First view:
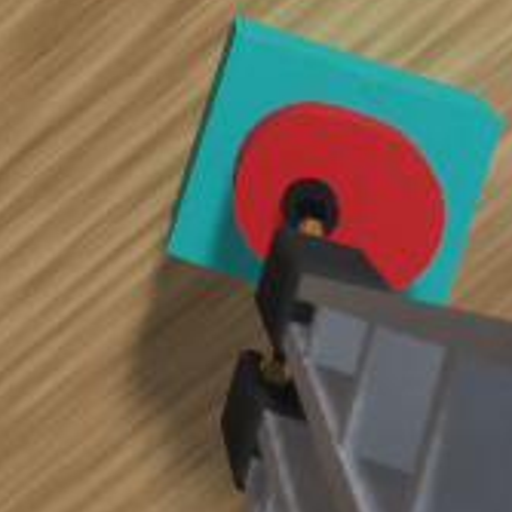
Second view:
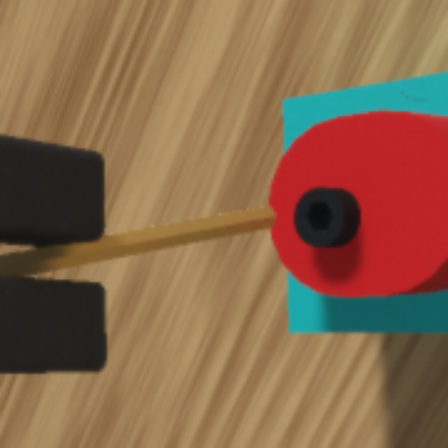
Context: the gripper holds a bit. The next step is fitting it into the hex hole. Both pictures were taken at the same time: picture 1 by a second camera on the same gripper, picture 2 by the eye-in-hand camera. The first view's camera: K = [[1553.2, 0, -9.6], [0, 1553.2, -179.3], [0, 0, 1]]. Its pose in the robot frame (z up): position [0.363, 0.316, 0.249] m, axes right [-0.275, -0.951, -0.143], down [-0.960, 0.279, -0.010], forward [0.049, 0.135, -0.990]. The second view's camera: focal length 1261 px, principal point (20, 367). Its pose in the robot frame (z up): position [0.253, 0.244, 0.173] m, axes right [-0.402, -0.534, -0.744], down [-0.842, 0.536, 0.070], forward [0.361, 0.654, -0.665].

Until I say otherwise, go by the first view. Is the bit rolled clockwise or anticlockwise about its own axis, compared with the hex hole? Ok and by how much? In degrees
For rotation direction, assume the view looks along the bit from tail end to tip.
Hard to tell from this view: probably between 12.0° clockwise and 16.0° anticlockwise. A closer look or another angle would help.
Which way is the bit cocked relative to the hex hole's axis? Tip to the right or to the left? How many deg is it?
Right, 8.1°
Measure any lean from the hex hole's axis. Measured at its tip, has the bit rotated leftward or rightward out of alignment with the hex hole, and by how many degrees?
Rightward, 8.1°
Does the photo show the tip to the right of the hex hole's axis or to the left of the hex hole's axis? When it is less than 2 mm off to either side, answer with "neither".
neither
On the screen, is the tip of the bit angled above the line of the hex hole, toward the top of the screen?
Yes
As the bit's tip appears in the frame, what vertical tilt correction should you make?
Tip tilted down
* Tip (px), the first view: (311, 229)
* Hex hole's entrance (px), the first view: (310, 212)
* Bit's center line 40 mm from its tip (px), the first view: (278, 360)
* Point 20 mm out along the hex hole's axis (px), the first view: (320, 252)
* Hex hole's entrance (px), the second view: (318, 217)
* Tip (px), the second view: (268, 216)
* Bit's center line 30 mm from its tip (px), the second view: (76, 253)
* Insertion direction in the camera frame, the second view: [0.74, -0.07, 0.66]
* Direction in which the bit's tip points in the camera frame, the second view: [0.80, -0.20, 0.57]
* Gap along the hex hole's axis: 10 mm
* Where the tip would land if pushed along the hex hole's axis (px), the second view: (314, 217)
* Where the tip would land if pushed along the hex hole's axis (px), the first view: (307, 211)
